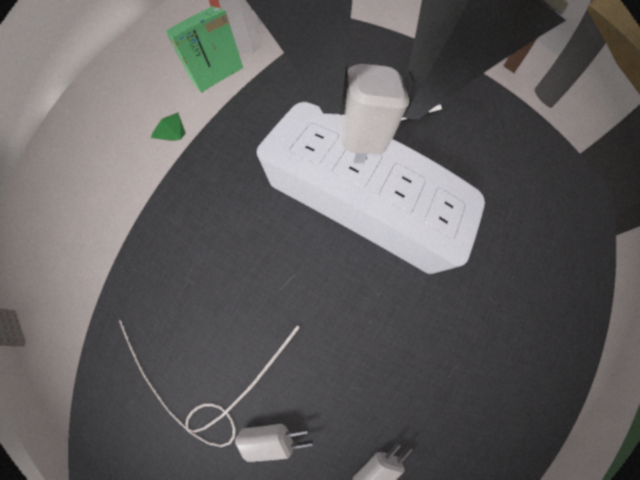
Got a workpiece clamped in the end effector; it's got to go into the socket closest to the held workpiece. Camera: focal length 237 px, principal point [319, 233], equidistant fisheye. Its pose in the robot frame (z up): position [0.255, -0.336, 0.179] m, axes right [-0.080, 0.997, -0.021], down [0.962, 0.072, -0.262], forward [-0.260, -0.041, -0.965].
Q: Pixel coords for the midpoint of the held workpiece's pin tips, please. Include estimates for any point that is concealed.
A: [357, 153]
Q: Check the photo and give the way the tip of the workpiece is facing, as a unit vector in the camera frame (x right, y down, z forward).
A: [-0.02, 0.24, 0.97]
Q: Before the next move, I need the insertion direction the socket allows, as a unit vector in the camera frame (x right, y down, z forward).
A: [0.02, 0.26, 0.96]
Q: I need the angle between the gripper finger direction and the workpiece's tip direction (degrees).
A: 2.5
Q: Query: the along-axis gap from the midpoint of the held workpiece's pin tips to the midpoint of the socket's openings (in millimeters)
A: 17.8
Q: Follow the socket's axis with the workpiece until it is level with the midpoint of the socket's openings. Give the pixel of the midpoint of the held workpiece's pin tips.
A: [354, 168]
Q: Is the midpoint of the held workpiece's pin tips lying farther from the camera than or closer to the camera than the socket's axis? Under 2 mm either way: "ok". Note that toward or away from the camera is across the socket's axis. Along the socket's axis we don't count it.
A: closer
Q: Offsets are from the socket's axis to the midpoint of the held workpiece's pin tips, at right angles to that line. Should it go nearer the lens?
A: No
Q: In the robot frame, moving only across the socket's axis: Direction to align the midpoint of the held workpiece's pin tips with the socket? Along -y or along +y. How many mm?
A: 2.4 mm +y
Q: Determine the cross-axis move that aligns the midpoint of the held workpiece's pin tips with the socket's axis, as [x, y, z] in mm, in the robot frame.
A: [-5.1, 2.4, 0.0]
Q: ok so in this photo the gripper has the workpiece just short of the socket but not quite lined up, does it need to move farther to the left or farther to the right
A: farther to the right
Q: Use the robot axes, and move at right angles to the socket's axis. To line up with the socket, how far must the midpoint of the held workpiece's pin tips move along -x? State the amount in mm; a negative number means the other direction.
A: +5.1
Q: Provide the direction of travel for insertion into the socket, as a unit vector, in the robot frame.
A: [0.00, 0.00, -1.00]
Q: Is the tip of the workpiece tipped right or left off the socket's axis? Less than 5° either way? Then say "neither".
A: neither
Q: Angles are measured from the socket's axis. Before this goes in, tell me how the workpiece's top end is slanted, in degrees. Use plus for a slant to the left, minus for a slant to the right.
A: -2.5°
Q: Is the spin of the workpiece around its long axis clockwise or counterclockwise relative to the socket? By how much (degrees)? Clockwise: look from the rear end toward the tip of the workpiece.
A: 30.7° counterclockwise
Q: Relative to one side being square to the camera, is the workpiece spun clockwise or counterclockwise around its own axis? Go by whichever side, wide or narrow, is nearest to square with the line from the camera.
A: counterclockwise
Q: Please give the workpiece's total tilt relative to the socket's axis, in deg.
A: 2.5
